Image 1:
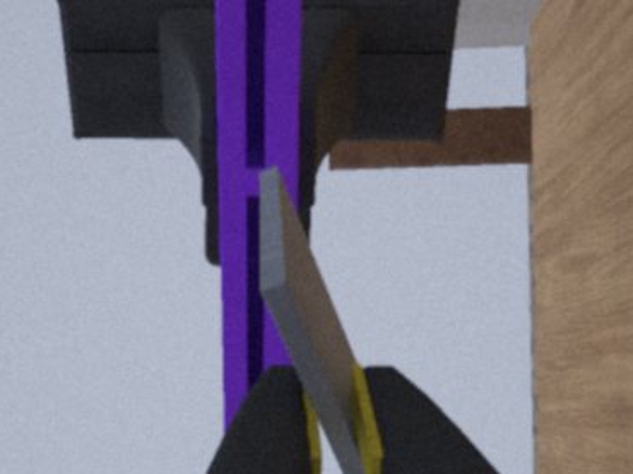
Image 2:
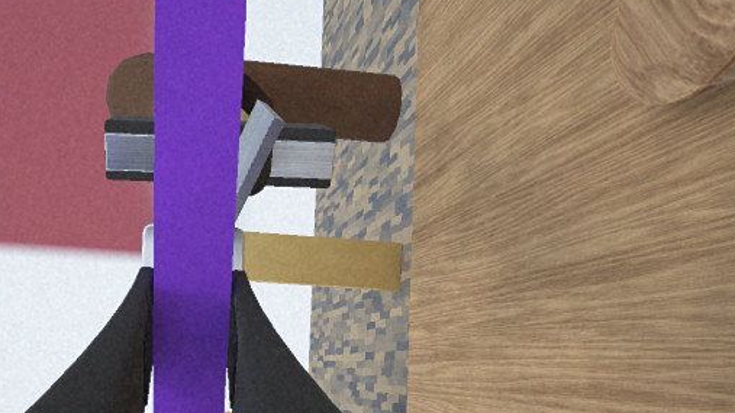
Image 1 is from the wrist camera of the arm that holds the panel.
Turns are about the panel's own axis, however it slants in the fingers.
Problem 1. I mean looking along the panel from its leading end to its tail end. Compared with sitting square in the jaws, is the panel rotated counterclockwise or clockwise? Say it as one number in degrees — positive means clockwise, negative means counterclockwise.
23
